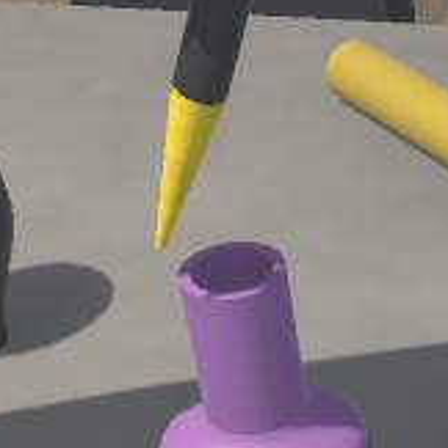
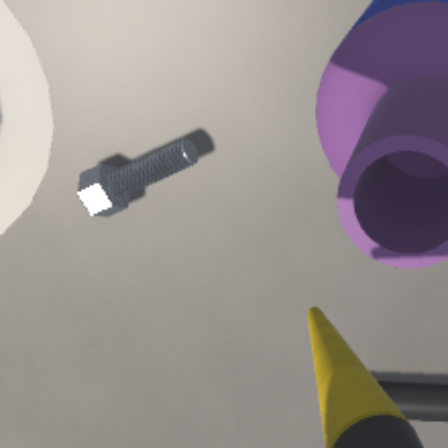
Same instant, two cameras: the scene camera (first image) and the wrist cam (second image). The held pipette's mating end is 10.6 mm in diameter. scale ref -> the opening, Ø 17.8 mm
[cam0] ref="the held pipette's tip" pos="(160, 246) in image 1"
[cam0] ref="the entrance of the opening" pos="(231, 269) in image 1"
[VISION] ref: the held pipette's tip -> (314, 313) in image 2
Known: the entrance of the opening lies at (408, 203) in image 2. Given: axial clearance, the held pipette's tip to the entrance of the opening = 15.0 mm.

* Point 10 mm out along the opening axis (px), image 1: (224, 229)
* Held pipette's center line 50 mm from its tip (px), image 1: (216, 20)
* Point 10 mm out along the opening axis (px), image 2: (402, 228)
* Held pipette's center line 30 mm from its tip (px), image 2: (362, 427)
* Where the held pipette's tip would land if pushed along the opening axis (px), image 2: (331, 268)
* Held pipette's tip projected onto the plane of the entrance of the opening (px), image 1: (173, 308)
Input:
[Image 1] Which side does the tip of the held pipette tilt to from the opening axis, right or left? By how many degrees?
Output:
Left, 22°
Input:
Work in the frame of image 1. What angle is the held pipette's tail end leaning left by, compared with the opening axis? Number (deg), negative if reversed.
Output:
-22
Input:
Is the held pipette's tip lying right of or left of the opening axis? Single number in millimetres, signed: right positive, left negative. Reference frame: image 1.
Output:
-13.4
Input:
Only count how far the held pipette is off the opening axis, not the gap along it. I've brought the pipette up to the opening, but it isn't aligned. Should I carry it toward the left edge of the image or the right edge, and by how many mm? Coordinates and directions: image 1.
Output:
The right edge, 13.4 mm
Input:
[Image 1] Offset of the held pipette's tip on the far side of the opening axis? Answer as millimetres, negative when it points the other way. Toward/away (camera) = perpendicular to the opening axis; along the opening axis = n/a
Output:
-11.1
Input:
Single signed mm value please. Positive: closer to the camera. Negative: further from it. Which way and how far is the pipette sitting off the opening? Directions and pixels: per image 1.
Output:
11.1
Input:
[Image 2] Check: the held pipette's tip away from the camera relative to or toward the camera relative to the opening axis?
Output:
Away
